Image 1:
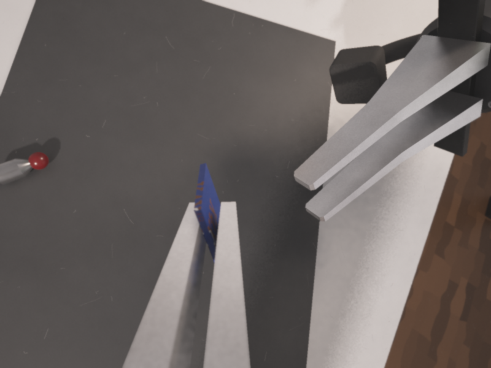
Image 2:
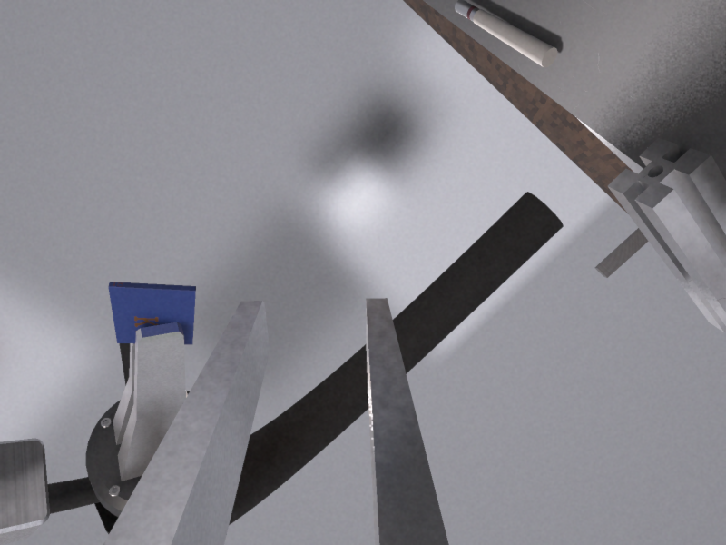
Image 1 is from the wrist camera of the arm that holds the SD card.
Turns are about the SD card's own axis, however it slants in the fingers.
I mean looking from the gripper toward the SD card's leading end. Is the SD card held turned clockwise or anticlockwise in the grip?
anticlockwise
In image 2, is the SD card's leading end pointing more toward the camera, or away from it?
toward
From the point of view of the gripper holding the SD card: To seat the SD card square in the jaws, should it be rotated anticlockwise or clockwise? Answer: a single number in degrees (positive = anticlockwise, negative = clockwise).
-14
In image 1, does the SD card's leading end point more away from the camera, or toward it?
away
